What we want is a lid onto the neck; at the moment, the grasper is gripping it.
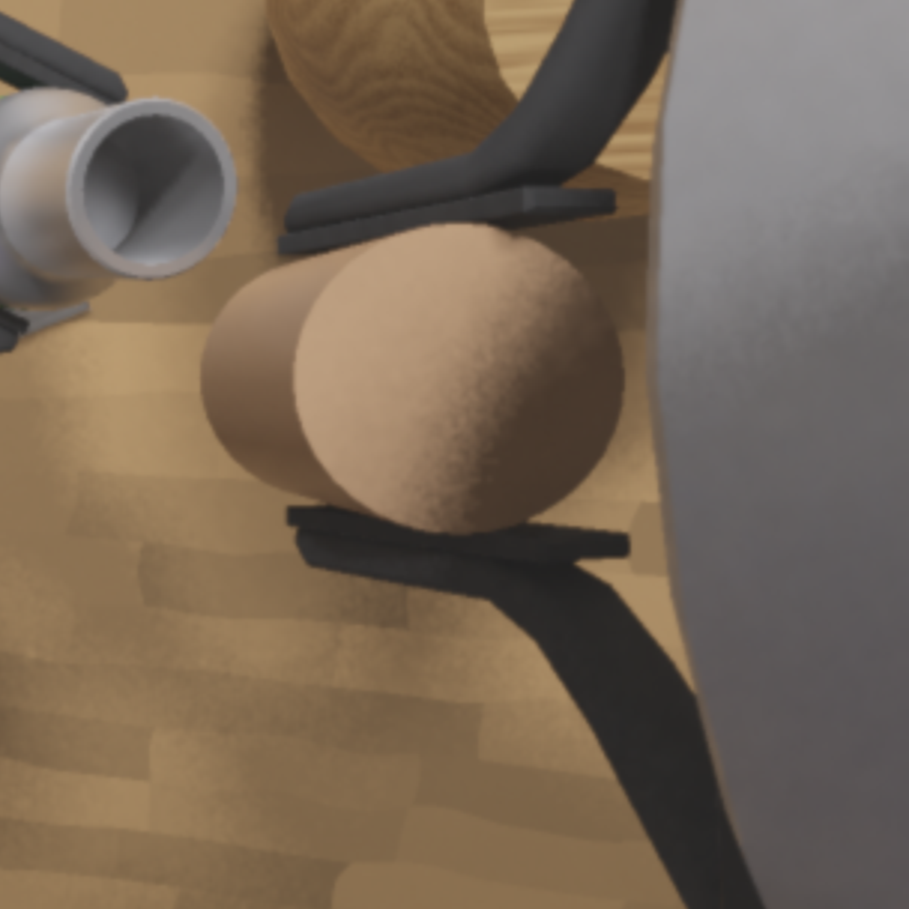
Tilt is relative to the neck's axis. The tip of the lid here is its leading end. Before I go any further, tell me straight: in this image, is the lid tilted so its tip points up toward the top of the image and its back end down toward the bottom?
No
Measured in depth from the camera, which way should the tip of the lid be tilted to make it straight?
Toward the camera
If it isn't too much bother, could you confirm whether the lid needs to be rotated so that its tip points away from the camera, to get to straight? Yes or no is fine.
No
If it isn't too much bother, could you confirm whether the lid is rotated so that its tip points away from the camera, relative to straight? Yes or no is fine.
Yes
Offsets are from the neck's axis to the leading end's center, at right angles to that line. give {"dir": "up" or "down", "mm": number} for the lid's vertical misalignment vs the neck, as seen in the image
{"dir": "down", "mm": 14.4}
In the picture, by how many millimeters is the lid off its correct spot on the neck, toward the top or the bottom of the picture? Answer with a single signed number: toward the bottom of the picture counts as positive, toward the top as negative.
+14.4 mm
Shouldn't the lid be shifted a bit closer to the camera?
Yes
